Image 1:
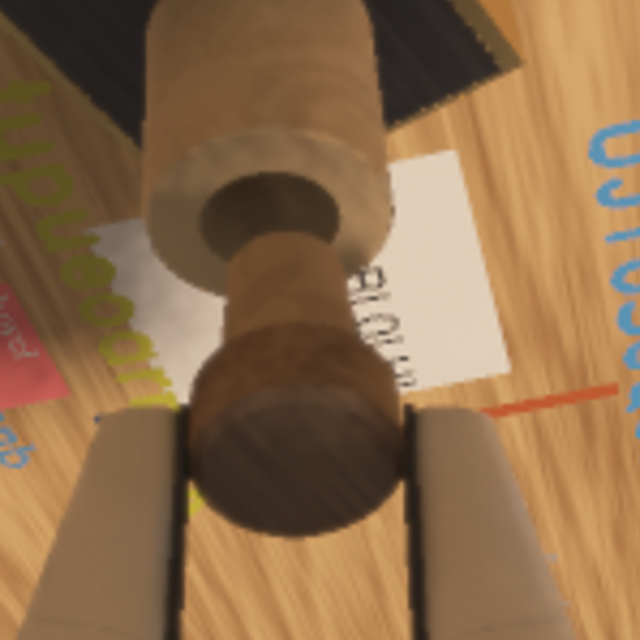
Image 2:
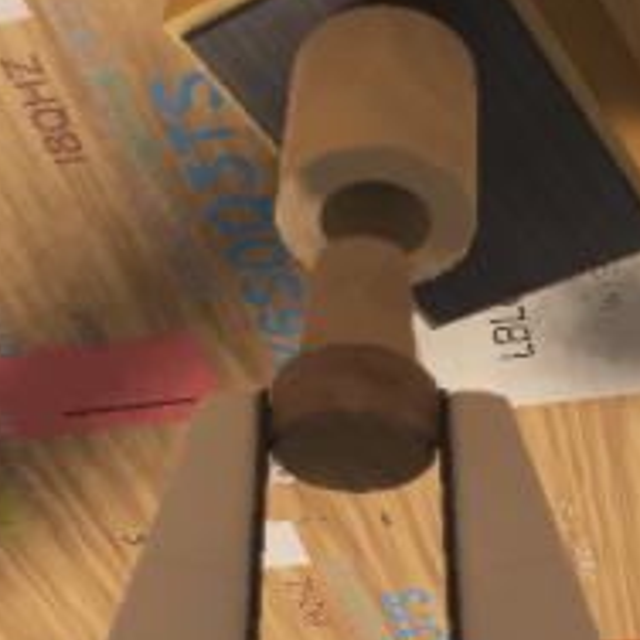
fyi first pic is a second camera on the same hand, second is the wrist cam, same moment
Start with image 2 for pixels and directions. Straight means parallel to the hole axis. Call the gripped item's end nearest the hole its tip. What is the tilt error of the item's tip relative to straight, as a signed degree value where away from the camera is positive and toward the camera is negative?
-8°
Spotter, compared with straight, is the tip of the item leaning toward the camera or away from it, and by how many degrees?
Toward the camera, 8°
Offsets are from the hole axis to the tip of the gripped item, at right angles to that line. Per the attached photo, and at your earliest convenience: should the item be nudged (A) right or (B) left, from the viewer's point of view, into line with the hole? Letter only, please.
A
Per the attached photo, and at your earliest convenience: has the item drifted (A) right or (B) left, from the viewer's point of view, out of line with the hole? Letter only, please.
B
